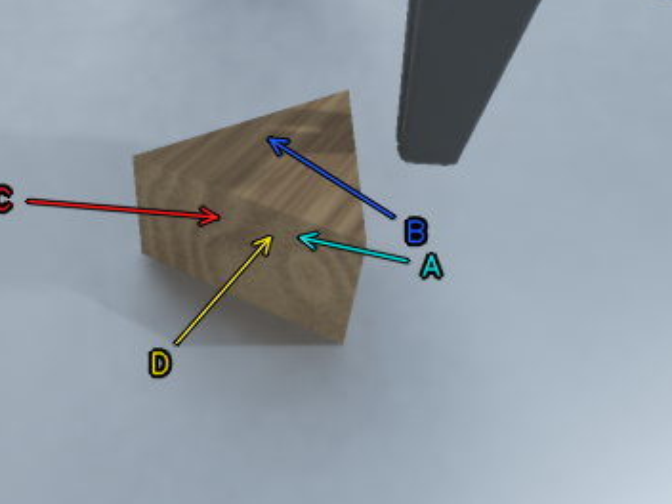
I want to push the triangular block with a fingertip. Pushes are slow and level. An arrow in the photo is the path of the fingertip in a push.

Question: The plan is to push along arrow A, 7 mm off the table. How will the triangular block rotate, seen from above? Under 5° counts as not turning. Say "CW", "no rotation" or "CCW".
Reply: no rotation
